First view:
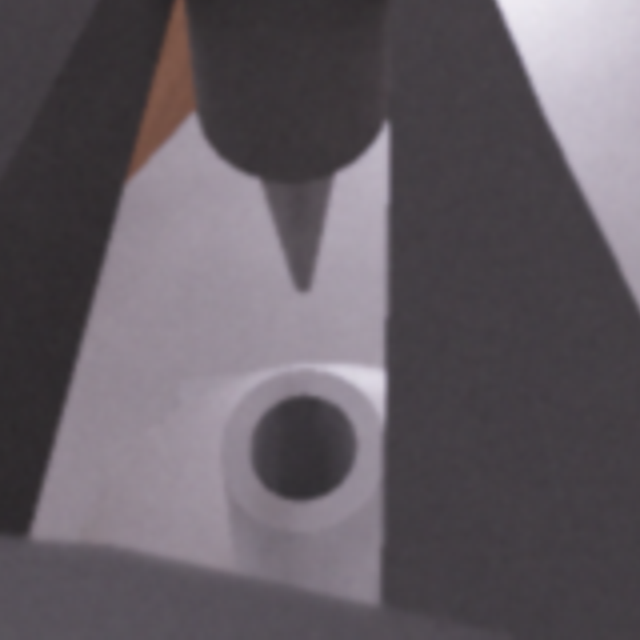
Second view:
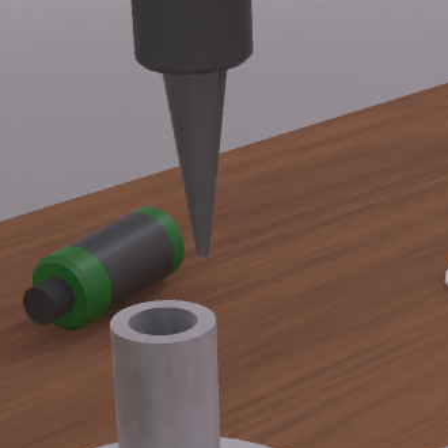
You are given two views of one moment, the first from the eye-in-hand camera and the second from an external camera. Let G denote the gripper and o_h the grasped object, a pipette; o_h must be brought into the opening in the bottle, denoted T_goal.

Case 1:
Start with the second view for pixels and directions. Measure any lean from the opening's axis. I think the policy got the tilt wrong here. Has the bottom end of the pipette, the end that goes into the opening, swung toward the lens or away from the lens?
away

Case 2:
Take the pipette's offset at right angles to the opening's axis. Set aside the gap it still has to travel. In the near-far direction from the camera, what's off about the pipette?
It's too far from the camera.

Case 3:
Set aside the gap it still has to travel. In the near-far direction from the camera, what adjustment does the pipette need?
Move it nearer the camera.

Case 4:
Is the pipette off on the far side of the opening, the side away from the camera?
Yes

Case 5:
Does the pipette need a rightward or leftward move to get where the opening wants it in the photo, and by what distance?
Leftward, 7.7 mm

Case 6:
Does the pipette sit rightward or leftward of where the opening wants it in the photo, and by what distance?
Rightward, 7.7 mm
